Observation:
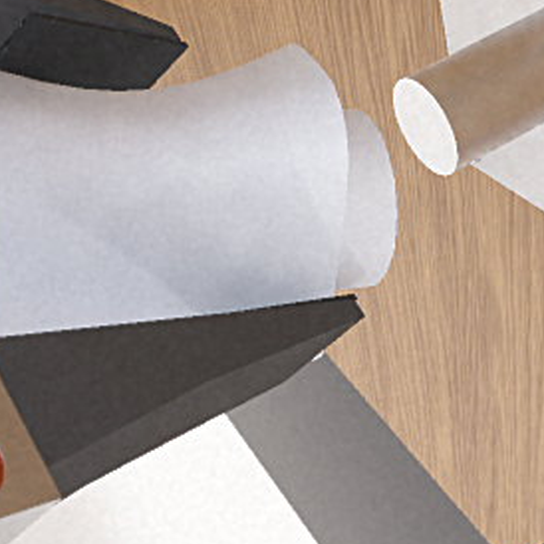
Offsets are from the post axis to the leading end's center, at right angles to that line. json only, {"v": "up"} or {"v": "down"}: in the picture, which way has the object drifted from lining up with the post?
{"v": "down"}

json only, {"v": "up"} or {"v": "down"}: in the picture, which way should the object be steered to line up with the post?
{"v": "up"}

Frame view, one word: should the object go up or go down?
up

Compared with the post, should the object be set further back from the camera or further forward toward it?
Further back

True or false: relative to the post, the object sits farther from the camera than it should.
False

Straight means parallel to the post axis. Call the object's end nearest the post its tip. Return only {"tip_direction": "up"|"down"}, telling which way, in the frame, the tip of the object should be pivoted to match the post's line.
{"tip_direction": "up"}
